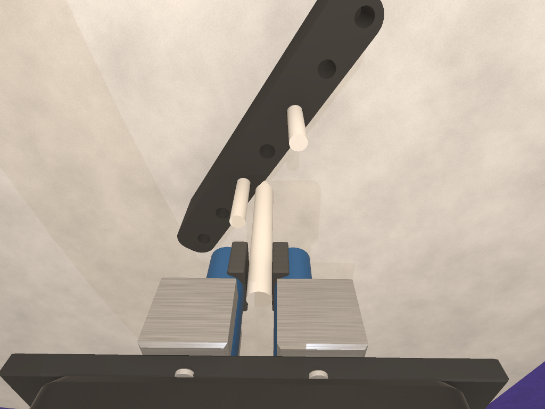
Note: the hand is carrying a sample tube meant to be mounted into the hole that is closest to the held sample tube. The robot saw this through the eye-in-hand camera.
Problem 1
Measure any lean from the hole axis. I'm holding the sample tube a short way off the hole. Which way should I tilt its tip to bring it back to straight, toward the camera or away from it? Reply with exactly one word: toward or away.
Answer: away
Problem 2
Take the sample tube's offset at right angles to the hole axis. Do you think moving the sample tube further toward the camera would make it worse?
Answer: Yes
